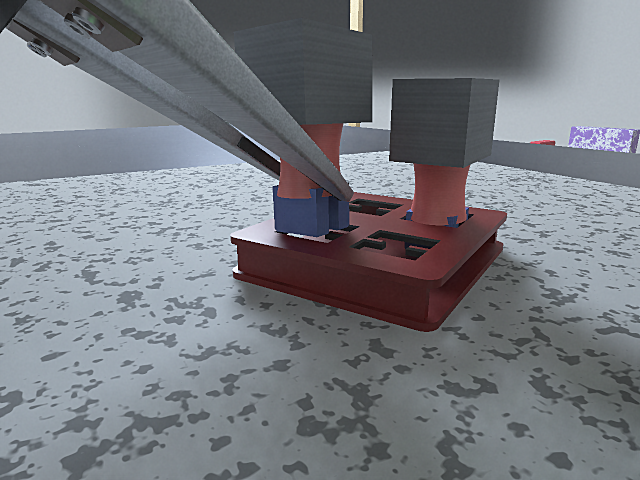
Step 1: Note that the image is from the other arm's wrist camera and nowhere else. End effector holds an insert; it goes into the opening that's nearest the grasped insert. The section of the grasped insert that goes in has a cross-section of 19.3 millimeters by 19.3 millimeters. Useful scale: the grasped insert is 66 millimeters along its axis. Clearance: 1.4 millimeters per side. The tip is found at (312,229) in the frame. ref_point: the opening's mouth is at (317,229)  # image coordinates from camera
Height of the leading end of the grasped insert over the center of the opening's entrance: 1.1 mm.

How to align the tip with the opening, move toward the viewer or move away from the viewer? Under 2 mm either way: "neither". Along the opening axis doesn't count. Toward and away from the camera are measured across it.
Away
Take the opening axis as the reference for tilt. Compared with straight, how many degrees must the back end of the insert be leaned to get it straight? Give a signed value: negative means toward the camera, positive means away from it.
-4°
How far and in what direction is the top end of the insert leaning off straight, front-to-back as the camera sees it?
4° away from the camera
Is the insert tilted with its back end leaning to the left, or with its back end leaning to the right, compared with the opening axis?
Left
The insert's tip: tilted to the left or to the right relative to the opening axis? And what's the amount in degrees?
Right, 2°
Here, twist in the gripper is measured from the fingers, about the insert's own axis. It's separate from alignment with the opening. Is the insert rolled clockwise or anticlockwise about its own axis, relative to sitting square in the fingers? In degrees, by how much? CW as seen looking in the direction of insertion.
Anticlockwise, 15°
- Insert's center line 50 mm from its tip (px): (307,84)
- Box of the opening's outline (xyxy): [279, 218, 355, 241]
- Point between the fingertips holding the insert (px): (322,191)
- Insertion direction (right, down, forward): [0.00, 0.95, 0.31]
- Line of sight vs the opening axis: 73°
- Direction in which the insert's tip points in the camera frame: [0.03, 0.97, 0.24]
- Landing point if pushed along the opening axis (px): (312,231)
